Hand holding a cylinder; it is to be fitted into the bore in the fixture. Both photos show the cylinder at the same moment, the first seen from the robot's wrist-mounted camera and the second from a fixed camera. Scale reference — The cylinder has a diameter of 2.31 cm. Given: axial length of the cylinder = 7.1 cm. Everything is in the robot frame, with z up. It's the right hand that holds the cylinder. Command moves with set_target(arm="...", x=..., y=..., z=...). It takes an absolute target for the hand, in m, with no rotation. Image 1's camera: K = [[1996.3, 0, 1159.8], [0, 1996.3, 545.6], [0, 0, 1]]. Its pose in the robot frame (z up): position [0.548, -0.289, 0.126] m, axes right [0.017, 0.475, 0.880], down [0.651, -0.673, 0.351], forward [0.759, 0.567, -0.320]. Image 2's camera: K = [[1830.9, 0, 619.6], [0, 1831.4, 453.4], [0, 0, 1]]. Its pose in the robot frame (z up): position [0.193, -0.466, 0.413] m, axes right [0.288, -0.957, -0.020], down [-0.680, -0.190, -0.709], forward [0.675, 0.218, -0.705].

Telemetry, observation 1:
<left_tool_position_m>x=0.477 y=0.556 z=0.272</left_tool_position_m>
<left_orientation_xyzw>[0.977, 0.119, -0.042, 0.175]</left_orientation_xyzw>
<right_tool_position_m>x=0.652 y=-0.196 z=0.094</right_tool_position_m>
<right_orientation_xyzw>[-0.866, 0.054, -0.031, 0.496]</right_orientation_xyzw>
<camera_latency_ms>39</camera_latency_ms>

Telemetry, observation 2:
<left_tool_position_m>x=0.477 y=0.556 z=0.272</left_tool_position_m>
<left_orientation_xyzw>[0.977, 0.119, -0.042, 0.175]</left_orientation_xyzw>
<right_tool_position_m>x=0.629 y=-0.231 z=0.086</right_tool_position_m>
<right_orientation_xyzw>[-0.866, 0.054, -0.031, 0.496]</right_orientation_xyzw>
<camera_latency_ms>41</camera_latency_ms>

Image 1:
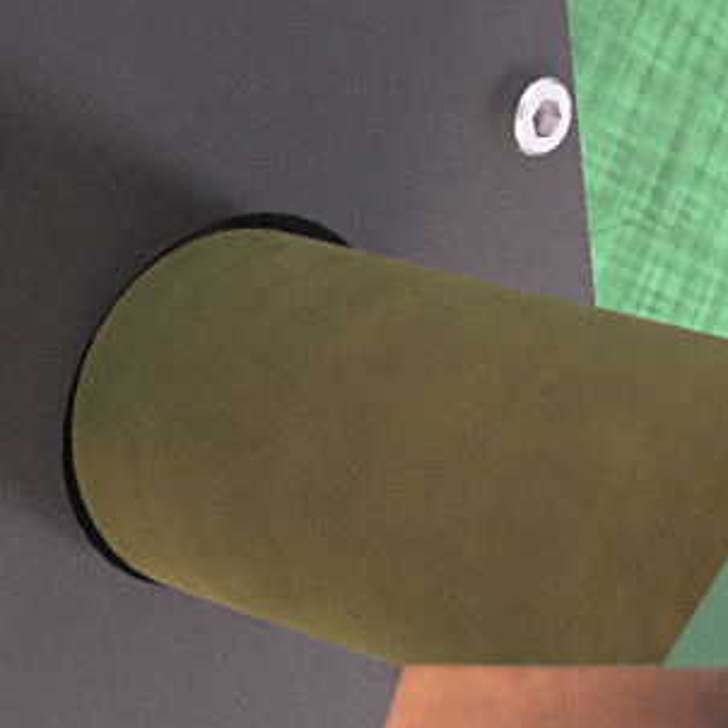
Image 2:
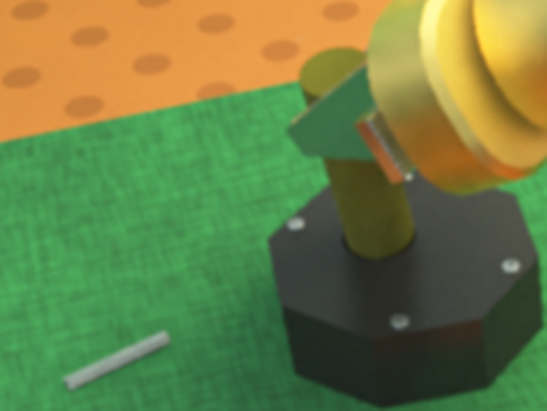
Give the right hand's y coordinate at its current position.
-0.231
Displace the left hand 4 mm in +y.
set_target(arm="left", x=0.477, y=0.560, z=0.272)
